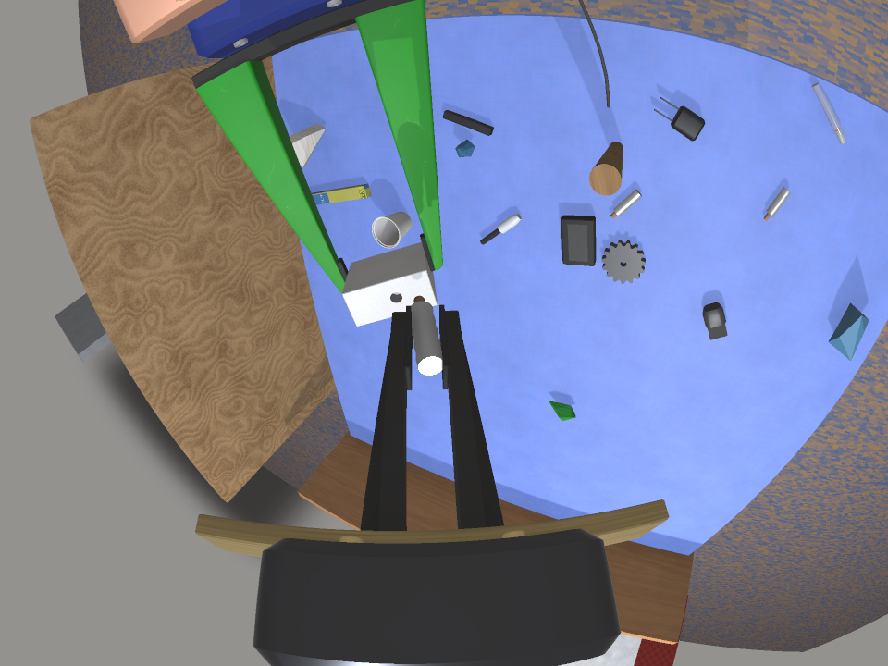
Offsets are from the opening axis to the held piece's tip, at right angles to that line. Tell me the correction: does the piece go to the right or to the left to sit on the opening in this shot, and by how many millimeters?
To the left, 9 millimeters
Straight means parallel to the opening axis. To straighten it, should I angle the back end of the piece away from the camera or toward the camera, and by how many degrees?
Toward the camera, 5 degrees
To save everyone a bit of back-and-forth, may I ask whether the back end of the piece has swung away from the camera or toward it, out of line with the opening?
Away
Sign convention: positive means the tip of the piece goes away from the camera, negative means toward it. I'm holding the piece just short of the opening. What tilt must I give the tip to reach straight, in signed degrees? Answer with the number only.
5
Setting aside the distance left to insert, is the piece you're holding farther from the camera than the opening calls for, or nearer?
Nearer
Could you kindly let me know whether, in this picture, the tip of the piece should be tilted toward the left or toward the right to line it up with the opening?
The tip should be tilted toward the right.
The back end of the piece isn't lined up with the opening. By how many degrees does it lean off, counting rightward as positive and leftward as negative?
+4°
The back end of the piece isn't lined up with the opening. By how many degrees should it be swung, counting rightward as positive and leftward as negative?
-4°
